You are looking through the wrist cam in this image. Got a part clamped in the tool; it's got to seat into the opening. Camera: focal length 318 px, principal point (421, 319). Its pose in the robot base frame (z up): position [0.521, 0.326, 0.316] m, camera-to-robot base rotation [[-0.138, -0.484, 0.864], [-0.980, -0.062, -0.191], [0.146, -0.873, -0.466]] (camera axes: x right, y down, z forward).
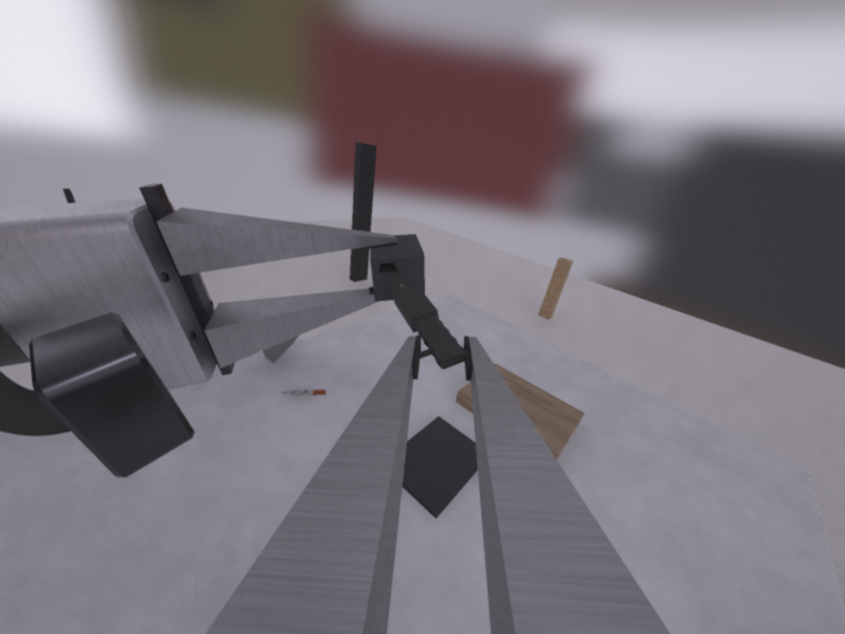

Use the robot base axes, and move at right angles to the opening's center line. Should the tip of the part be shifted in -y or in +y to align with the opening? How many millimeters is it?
4.5 mm +y
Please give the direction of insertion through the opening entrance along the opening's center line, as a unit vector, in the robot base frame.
[1.00, 0.00, 0.02]
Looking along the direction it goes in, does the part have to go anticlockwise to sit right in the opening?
No
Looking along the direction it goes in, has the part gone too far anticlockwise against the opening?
Yes
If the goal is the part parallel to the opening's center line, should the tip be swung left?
No
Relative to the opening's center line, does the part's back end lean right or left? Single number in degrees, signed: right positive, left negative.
+12
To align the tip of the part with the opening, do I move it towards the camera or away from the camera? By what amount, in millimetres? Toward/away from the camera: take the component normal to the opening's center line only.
6.7 mm towards
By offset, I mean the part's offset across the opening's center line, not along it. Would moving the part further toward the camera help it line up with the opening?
Yes
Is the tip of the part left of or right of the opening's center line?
Right
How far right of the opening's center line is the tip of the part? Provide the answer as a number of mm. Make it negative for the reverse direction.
+3.1
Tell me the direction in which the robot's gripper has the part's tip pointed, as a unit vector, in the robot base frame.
[0.98, 0.20, -0.02]
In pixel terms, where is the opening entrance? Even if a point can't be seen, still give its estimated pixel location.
(387, 267)
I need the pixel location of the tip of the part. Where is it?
(394, 278)
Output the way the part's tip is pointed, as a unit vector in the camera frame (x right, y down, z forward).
[-0.33, -0.47, 0.82]
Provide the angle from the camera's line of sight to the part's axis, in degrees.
26
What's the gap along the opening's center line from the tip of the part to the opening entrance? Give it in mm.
1.3 mm
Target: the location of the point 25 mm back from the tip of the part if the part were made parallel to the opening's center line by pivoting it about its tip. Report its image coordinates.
(397, 297)
